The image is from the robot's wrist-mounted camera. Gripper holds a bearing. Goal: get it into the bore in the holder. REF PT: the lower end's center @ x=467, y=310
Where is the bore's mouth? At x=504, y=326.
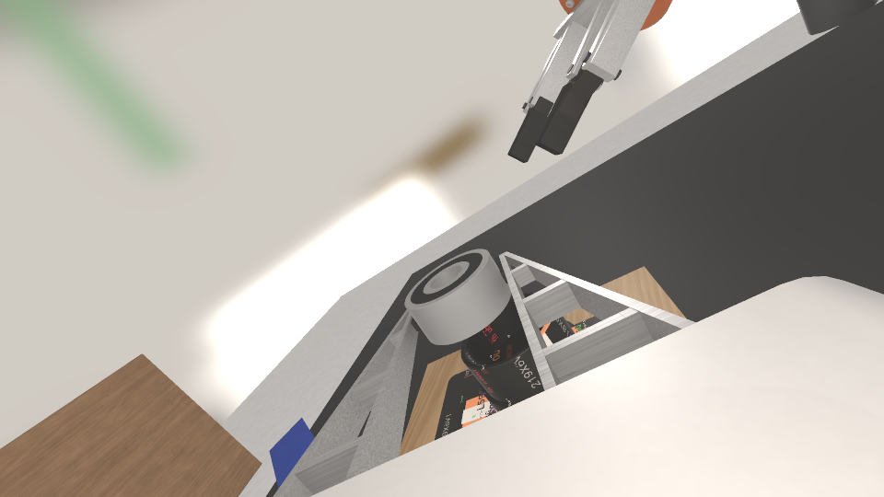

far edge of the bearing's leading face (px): x=458, y=295
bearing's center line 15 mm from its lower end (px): x=449, y=283
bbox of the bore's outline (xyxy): [465, 294, 547, 363]
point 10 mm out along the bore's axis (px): x=491, y=309
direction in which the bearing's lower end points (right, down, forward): [0.53, 0.82, 0.23]
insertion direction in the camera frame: [0.58, 0.78, 0.21]
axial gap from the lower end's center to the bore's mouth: 15.7 mm
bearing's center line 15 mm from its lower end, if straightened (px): x=447, y=284
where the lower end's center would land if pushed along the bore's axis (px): x=488, y=336
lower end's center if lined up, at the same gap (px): x=484, y=299
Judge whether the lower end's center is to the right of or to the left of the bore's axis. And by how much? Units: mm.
left, 8.5 mm
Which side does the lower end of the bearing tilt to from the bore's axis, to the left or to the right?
left
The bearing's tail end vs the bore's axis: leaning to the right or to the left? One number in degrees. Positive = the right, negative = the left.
3.8
